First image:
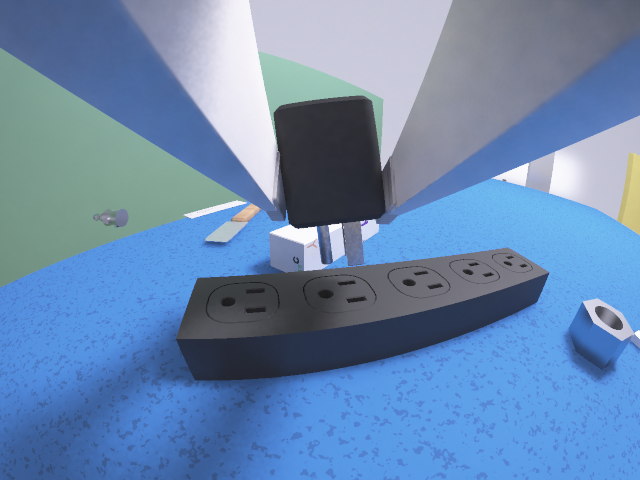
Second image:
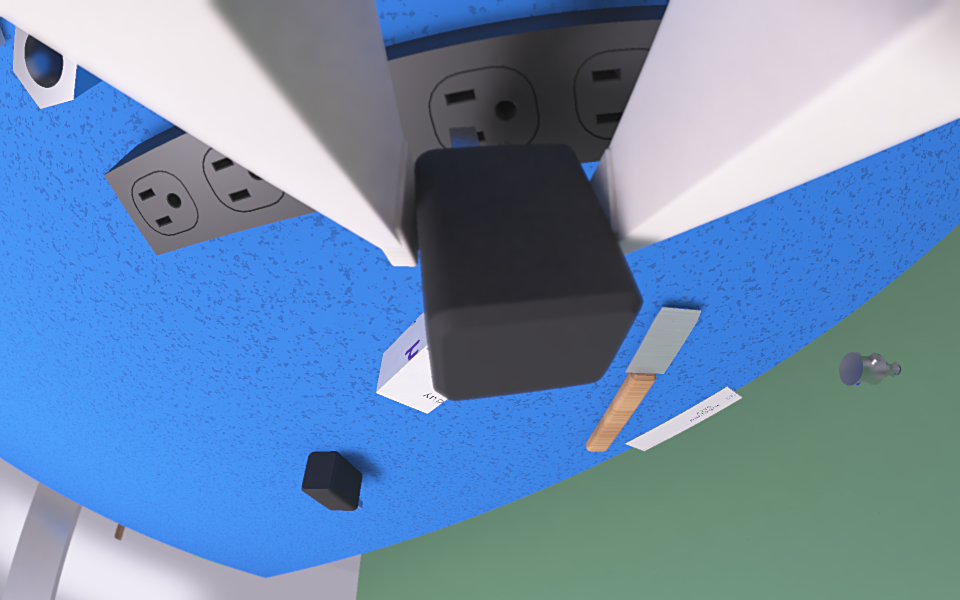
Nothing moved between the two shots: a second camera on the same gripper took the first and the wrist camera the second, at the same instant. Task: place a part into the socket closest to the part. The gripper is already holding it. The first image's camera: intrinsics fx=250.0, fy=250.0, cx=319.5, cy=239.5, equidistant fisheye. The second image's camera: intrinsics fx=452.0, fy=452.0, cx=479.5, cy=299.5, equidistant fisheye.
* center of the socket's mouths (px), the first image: (339, 291)
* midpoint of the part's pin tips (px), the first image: (341, 261)
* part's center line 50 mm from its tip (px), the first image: (325, 135)
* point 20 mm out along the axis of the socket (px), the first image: (342, 247)
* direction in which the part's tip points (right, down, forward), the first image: [0.13, 0.96, 0.24]
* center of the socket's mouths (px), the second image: (484, 114)
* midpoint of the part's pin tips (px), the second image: (481, 148)
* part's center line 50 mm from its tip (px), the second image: (521, 307)
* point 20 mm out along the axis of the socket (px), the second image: (483, 145)
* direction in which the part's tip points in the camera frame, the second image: [-0.14, -0.80, 0.59]
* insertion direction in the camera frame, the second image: [0.01, -0.71, 0.71]
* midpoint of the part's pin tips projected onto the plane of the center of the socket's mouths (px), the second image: (482, 130)
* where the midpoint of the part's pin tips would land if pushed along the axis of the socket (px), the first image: (339, 285)
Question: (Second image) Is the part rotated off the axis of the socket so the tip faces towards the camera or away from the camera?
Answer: towards
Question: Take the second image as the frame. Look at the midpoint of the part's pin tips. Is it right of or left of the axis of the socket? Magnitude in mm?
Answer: left, 0.5 mm
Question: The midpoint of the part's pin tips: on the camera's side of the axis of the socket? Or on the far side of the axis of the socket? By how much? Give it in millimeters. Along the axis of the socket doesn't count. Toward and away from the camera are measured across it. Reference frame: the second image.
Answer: far side, 4.9 mm
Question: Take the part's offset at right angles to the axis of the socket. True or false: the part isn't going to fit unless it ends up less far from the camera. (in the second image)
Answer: True
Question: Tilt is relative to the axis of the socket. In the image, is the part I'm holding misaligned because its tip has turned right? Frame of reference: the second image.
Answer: No
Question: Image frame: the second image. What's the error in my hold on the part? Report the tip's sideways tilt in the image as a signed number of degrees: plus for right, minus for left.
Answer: -9°
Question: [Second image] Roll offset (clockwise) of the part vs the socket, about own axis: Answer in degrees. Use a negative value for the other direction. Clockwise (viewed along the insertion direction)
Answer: 13
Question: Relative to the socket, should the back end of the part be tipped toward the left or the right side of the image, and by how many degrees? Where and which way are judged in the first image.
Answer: Toward the right side, 10 degrees
